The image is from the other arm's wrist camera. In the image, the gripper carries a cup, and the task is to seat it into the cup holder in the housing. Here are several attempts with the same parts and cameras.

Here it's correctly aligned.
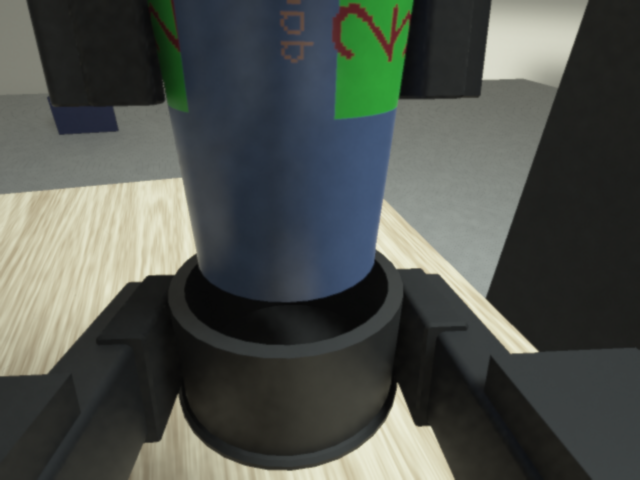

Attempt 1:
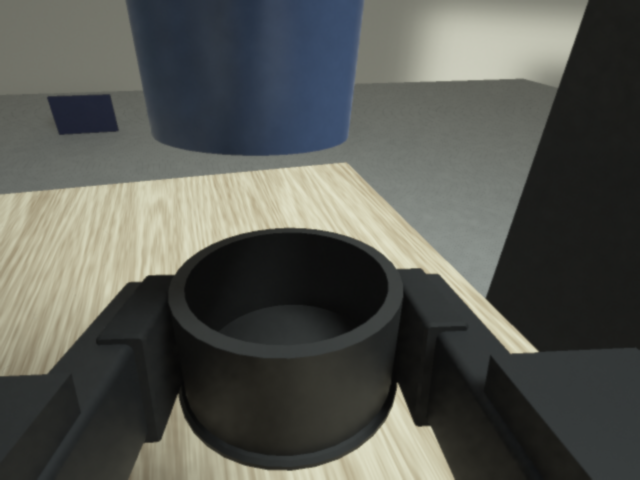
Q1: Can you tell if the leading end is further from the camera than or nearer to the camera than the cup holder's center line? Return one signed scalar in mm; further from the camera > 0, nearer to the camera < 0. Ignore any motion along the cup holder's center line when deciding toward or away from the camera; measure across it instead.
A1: 4.4

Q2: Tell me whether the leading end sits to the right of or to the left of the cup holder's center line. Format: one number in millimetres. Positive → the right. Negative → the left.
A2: -5.4

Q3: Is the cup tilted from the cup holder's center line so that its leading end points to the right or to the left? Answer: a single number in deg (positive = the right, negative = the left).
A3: -1

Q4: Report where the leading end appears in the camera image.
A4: (253, 131)

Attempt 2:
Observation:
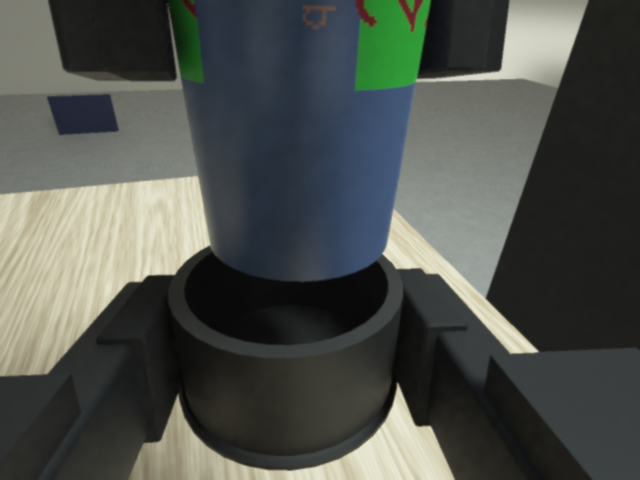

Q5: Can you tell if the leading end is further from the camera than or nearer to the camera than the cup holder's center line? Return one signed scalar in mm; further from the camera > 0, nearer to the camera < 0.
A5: 0.5

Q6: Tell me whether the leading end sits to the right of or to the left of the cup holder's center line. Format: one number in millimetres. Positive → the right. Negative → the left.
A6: 2.3

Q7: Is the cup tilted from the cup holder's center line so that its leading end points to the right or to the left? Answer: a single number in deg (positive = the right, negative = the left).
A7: 0

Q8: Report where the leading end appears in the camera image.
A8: (299, 231)

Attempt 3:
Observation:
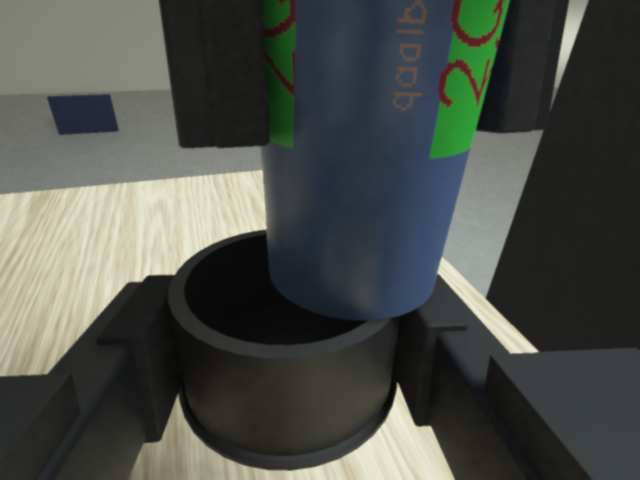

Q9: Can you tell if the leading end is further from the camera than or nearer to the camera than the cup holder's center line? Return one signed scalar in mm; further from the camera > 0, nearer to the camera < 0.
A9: 2.6

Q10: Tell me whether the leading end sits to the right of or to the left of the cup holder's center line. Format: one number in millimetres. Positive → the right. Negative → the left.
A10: 12.7

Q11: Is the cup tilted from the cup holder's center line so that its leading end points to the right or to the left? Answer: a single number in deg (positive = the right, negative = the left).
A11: -1

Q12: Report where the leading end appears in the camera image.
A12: (351, 268)

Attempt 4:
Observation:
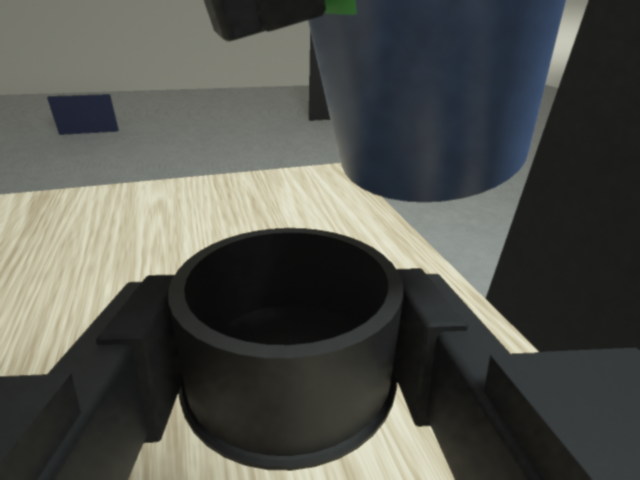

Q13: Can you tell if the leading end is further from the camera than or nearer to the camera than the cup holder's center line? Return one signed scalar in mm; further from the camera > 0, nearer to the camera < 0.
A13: 9.4

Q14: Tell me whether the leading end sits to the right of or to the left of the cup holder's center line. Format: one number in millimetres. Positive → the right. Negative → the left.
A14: 25.3

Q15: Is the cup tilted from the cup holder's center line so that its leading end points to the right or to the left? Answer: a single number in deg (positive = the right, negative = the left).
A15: 10

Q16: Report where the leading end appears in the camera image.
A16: (428, 147)

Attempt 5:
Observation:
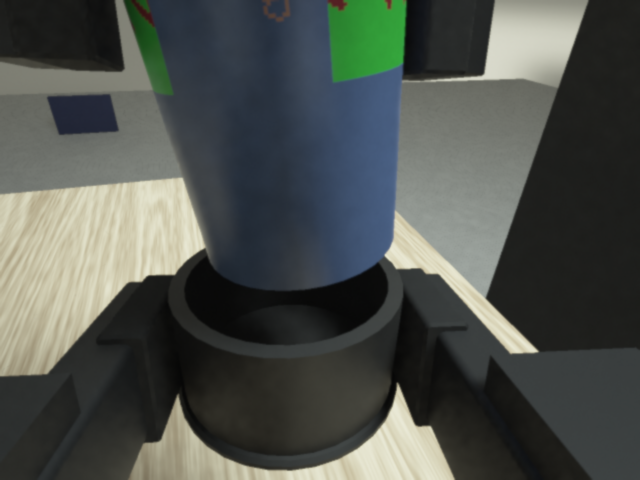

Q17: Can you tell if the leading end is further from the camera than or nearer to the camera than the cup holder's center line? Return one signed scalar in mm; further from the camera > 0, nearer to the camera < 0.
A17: -2.6

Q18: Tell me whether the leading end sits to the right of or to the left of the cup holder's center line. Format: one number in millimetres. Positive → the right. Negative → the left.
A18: 2.5

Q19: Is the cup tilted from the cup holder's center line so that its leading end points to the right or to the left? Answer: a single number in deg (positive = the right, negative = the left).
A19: 7

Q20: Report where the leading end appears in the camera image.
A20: (301, 234)
